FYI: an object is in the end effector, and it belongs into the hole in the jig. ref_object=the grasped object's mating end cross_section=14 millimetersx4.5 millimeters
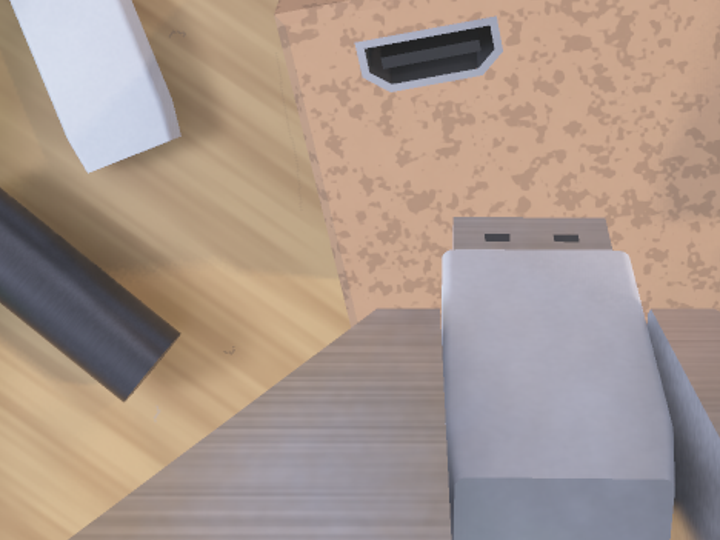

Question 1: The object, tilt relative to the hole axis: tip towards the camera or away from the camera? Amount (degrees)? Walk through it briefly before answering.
If it were straight, the object would be seen about 27° from end-on
It's seen about 28° from end-on
Its tail end leans 28 - 27 = 1° away from the camera, so its tip points towards the camera
Answer: Towards, 1°

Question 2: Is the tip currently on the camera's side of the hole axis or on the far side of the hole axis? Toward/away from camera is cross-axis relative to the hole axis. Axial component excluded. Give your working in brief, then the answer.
Tip at (528, 237), hole at (431, 56)
Gap along the axis ≈ 30.4 mm
Pushed straight in, it lands at (508, 117)
Its miss has a component of 68.7 px away from the camera
Scale that way ≈ 8.33 px/mm
Offset = 68.7 / 8.33 = 8.2 mm
Answer: Far side

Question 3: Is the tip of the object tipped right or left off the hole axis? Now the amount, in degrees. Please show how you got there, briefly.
Tip at (528, 237)
30 mm back along its center line: (552, 432)
If it were straight, that would be at (558, 422)
The difference has a component of 7.8 px left
At about 13.76 px/mm, that's 7.8 / 13.76 = 0.6 mm
Its tail end leans asin(0.6 / 30) = 1° that way, so its tip points right
Answer: Right, 1°

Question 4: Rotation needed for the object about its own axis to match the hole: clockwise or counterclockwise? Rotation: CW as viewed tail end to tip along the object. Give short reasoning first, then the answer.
Across its tip, its midline runs from (453, 237) to (603, 238)
Matched to the hole, that would run from (454, 249) to (603, 225)
So it's rolled about 11° clockwise
Answer: Counterclockwise
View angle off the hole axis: 19°
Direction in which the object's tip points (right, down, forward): [0.02, -0.41, 0.91]
